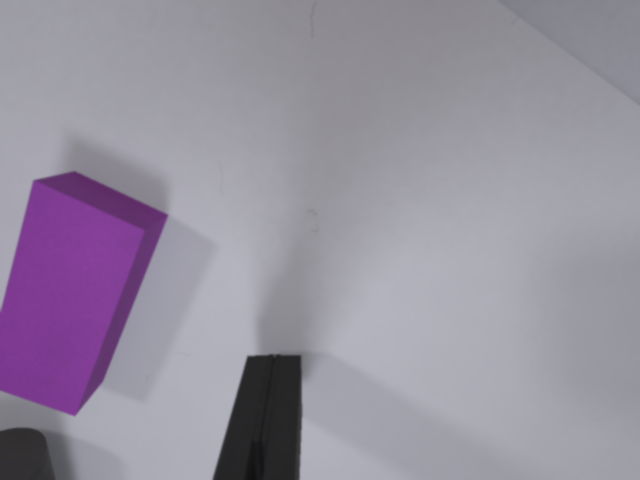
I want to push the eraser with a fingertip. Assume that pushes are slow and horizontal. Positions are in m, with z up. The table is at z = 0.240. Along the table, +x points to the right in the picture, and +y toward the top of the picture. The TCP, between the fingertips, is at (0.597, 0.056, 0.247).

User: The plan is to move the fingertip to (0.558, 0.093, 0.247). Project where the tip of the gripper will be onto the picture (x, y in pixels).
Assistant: (96, 253)

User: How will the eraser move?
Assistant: It slides, and turns counterclockwise by about 30° (seen from above).
